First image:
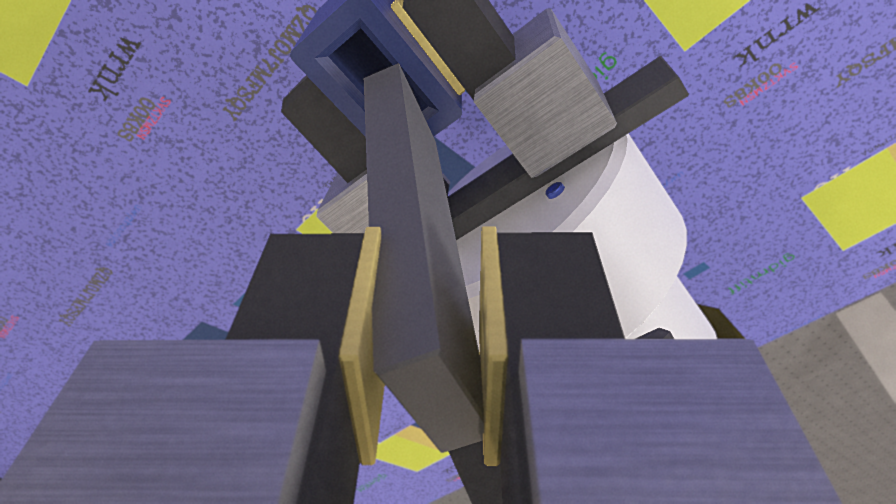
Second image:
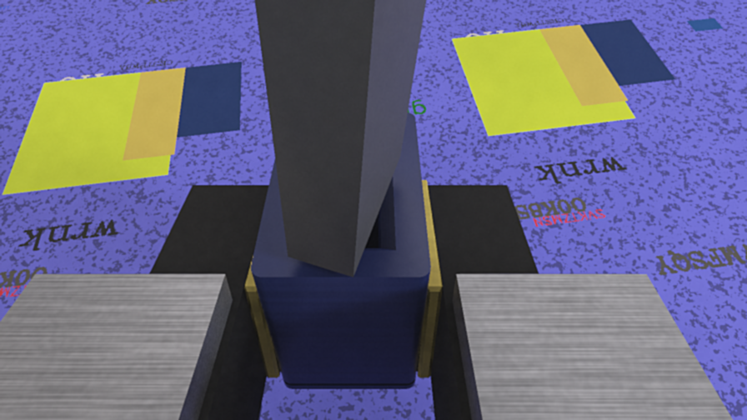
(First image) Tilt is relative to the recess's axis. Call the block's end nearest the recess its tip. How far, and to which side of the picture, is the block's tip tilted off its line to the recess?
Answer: 8° to the left
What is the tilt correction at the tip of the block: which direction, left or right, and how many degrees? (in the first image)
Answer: Right, 8°
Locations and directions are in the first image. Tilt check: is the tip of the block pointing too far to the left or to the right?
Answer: left
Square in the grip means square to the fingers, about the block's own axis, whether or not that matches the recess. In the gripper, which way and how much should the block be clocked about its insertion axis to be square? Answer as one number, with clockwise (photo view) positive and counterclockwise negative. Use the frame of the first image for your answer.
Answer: 20°
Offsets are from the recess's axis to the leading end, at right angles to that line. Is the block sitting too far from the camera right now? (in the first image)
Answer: Yes
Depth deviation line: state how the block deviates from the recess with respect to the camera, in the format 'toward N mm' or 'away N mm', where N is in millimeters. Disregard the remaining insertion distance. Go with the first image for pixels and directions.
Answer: away 3.6 mm
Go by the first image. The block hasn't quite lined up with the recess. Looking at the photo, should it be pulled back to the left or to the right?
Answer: It should be pulled back to the left.
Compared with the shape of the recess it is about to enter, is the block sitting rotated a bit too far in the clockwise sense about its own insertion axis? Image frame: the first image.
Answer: Yes
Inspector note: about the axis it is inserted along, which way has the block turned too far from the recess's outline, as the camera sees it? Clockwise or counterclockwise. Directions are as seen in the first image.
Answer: clockwise
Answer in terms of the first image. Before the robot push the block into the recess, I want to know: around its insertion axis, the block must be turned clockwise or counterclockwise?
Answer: Counterclockwise
